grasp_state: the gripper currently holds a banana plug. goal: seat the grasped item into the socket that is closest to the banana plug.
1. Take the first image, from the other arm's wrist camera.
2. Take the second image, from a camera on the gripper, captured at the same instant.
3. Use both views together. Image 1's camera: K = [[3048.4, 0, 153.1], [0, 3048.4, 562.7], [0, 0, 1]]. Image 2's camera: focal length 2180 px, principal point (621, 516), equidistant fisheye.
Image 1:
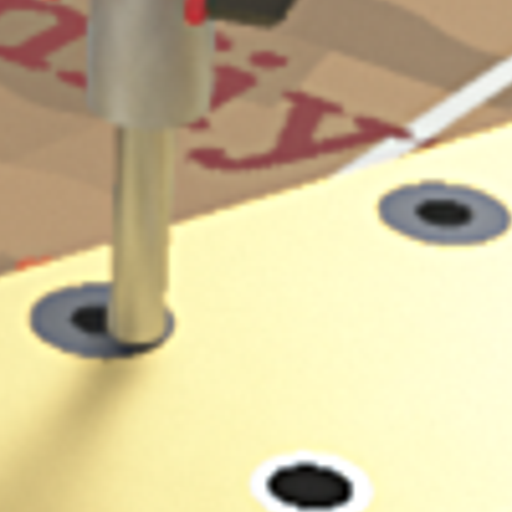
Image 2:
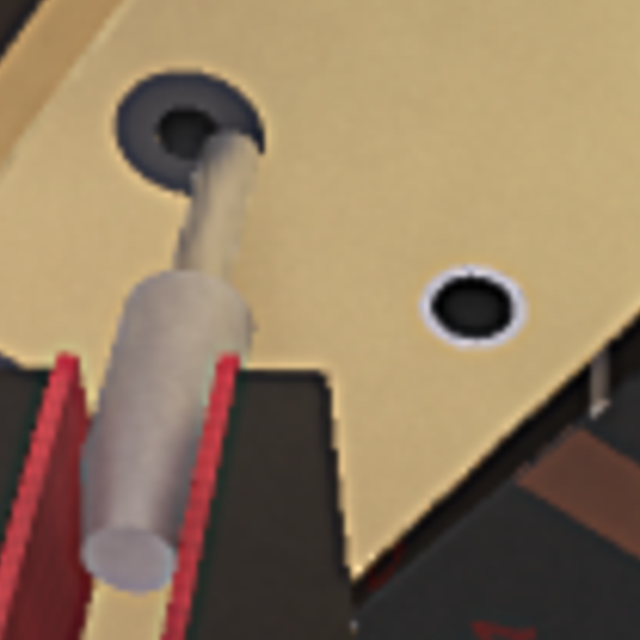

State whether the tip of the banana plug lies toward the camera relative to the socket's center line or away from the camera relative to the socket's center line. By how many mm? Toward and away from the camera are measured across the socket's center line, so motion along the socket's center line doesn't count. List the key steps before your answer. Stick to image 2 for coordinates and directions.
Image 2: tip at (232, 150), socket at (189, 133)
Image 1: tip at (136, 335), socket at (101, 320)
Let g be the gap along the axis, d the offset away from image 2's camera, and s the offset to the right in image 2
s ≈ 3.1 mm
In image 2 it looks 0.3 mm out along the axis: 0.6 g + 0.8 d - 0.01 s = 0.3
In image 1 it looks -0.9 mm out along the axis: 0.86 g - 0.42 d - 0.29 s = -0.9
Solving: g = 0.1 mm, d = 0.3 mm
=> 0.3 mm away
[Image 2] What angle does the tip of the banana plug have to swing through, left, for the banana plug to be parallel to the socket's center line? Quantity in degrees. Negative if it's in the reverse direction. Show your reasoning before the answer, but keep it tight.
Tip at (232, 150)
30 mm back along its center line: (155, 456)
If it were straight, that would be at (156, 455)
The difference has a component of 1.5 px left
At about 17.33 px/mm, that's 1.5 / 17.33 = 0.1 mm
Its rear end leans asin(0.1 / 30) = 0° that way
=> 0
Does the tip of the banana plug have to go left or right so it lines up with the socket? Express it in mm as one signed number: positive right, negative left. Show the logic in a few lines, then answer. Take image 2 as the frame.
Tip at (232, 150), socket at (189, 133)
Gap along the axis ≈ 0.2 mm
Pushed straight in, it lands at (232, 149)
Its miss has a component of 46.1 px right
Scale that way ≈ 14.71 px/mm
Offset = 46.1 / 14.71 = 3.1 mm
=> -3.1
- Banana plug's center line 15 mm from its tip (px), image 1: (145, 141)
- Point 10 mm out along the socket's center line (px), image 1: (108, 193)
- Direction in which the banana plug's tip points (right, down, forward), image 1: [-0.05, 0.81, 0.58]
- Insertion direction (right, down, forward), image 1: [-0.05, 0.81, 0.58]
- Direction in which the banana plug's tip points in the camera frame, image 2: [0.02, -0.71, 0.71]
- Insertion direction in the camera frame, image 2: [0.01, -0.71, 0.71]
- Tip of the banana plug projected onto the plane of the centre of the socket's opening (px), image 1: (136, 337)
